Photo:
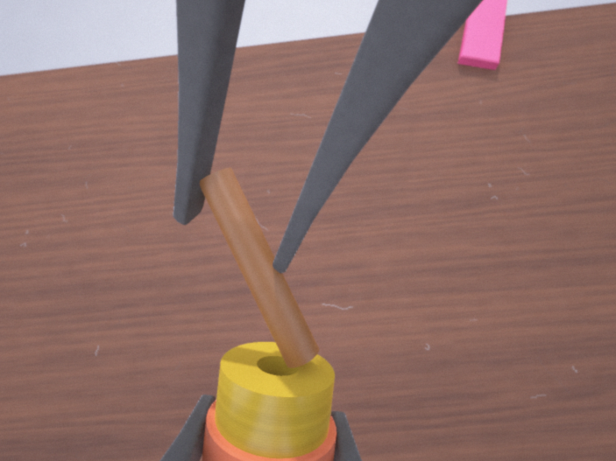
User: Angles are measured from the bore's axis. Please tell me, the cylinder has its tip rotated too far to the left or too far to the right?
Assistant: Too far to the right.

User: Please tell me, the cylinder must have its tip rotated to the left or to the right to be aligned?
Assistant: To the left.

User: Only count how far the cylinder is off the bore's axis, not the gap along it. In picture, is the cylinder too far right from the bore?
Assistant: Yes

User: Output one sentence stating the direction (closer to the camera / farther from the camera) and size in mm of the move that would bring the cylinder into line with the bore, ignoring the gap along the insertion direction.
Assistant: Move it 0.7 mm closer to the camera.

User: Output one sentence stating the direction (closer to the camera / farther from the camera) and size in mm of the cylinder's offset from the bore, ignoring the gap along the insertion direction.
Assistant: The cylinder is 0.7 mm farther from the camera.
